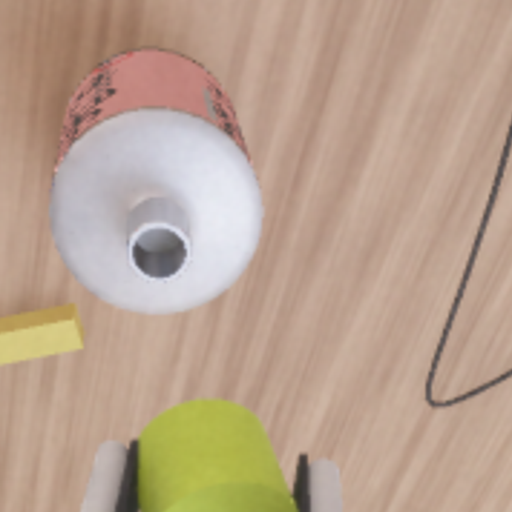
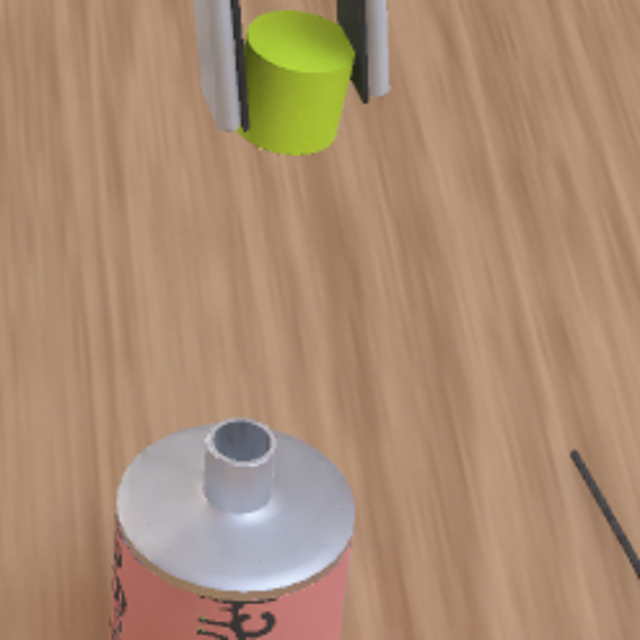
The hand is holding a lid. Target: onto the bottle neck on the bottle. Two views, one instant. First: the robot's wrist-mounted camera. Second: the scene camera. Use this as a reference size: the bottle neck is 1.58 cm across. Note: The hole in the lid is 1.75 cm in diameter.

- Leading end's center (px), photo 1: (200, 455)
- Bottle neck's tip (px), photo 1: (159, 253)
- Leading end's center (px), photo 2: (283, 123)
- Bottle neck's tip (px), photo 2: (242, 441)
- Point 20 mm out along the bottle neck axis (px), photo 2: (248, 374)
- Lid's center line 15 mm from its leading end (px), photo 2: (296, 62)
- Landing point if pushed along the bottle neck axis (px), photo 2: (254, 425)
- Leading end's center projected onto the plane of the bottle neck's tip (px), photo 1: (177, 236)

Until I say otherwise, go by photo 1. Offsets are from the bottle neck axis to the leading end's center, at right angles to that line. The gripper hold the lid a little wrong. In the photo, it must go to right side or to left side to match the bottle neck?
Left side

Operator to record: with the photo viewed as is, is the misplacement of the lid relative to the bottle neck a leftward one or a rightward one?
Rightward

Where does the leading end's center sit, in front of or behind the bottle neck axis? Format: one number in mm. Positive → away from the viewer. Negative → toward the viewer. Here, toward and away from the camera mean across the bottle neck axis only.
-3.9

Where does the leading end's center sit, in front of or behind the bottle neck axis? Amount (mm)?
In front, 3.9 mm

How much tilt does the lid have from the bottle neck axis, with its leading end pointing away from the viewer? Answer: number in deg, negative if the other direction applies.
-1

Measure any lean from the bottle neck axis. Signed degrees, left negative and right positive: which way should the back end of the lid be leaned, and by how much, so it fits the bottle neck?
-6°

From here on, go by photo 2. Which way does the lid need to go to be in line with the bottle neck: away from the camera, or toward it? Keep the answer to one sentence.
It needs to go toward the camera.

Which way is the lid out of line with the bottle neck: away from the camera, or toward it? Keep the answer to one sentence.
It is out of line away from the camera.
